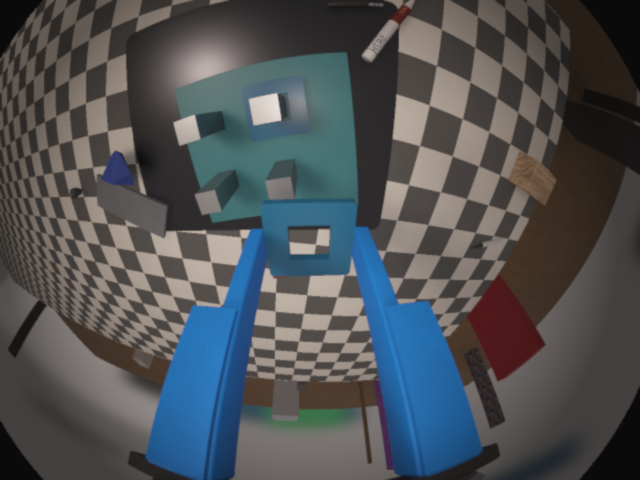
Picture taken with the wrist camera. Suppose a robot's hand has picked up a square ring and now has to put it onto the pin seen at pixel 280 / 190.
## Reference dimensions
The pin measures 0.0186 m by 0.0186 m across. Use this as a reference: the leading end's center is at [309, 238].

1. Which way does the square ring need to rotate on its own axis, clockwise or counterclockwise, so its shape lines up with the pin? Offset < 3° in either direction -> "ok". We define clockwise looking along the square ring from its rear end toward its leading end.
counterclockwise
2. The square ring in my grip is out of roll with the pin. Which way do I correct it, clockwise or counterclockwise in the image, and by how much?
Counterclockwise, by 6°.
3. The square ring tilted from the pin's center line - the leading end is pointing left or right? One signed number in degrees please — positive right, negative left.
0
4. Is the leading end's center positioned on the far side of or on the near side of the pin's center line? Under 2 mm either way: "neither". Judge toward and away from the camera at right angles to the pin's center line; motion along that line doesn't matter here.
far side
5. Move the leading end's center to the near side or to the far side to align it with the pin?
near side
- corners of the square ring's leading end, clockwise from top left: [261, 199], [355, 198], [348, 269], [271, 270]
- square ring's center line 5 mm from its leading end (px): [309, 242]
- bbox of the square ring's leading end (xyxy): [261, 198, 355, 270]
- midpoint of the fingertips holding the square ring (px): [309, 242]
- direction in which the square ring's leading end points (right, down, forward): [-0.02, -0.56, 0.83]
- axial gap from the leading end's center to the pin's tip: 37.4 mm
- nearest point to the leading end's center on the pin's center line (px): [273, 214]
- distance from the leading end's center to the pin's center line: 26.8 mm
